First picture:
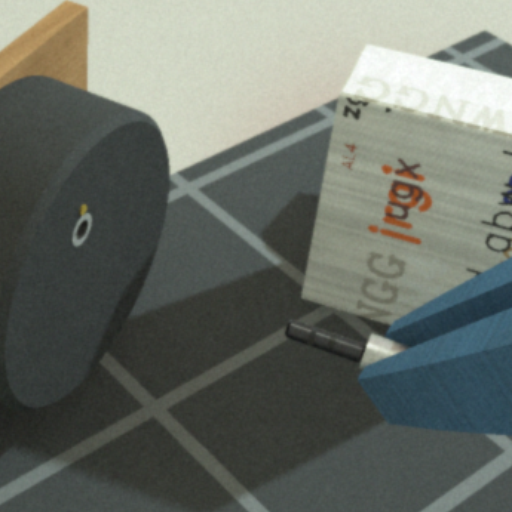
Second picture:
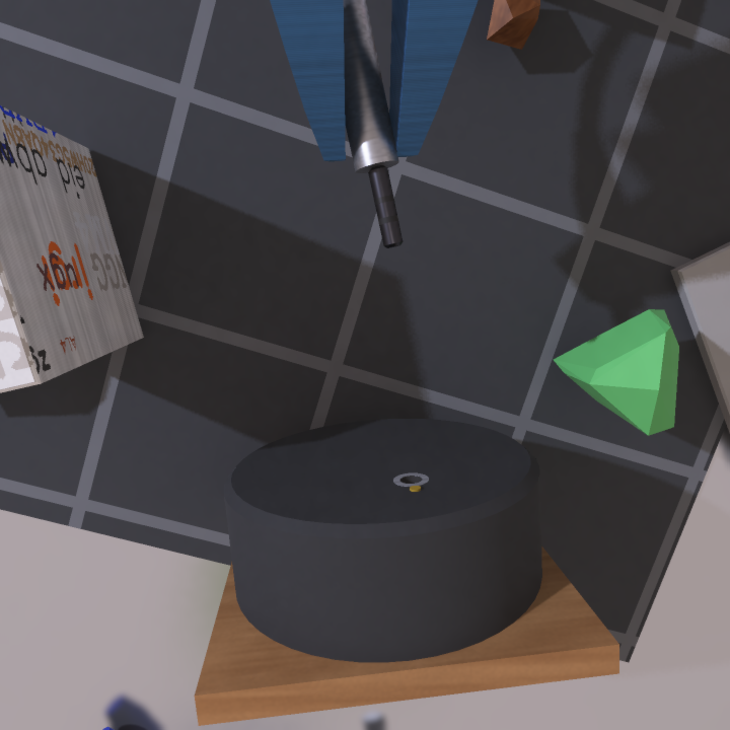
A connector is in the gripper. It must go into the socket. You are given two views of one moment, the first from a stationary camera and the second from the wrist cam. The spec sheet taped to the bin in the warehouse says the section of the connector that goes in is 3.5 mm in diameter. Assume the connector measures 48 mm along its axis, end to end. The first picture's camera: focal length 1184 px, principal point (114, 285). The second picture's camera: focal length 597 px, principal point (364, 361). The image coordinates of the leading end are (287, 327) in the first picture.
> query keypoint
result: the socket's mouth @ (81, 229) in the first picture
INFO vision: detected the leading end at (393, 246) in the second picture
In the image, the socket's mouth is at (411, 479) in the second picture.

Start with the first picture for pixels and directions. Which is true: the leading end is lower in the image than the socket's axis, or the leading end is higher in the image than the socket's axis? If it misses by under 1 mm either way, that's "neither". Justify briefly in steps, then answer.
Leading end at (287, 327), socket at (81, 229)
Gap along the axis ≈ 42.6 mm
Pushed straight in, it lands at (82, 240)
Its miss has a component of 9.5 px toward the bottom of the picture
Scale that way ≈ 5.32 px/mm
Offset = 9.5 / 5.32 = 1.8 mm
Final answer: Lower
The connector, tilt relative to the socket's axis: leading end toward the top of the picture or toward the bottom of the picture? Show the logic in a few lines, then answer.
Leading end at (287, 327)
10 mm back along its center line: (342, 346)
If it were straight, that would be at (339, 350)
The difference has a component of 3.8 px toward the top of the picture
At about 5.78 px/mm, that's 3.8 / 5.78 = 0.7 mm
Its back end leans asin(0.7 / 10) = 4° that way, so its leading end points toward the bottom of the picture
Final answer: Down
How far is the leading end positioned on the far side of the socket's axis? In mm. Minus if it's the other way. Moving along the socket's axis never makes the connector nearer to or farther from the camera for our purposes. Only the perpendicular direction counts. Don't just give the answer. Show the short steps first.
The first picture: leading end at (287, 327), socket at (81, 229)
The second picture: leading end at (393, 246), socket at (411, 479)
Let g be the gap along the axis, d the offset away from the first picture's camera, and s the offset downward in the first picture
s ≈ 1.8 mm
In the first picture it looks 39.8 mm out along the axis: 0.91 g + 0.4 d = 39.8
In the second picture it looks -0.4 mm across the axis (right is positive): -0.78 d + 0.62 s = -0.4
Solving: g = 42.9 mm, d = 1.9 mm
Final answer: 1.9
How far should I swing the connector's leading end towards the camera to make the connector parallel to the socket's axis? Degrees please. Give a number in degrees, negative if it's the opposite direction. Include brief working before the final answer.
Leading end at (287, 327)
10 mm back along its center line: (342, 346)
If it were straight, that would be at (339, 350)
The difference has a component of 1.4 px further from the camera
At about 1.05 px/mm, that's 1.4 / 1.05 = 1.3 mm
Its back end leans asin(1.3 / 10) = 7° that way, so its leading end points nearer to the camera
Final answer: -7
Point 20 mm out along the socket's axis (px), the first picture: (175, 269)
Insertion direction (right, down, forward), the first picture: [-0.85, -0.37, 0.36]
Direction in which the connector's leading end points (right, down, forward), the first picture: [-0.92, -0.33, 0.24]
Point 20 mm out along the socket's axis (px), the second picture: (404, 374)
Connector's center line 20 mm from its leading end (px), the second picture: (369, 132)
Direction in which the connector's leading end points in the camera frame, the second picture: [0.22, 0.97, 0.13]
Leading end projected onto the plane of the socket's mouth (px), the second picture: (408, 474)
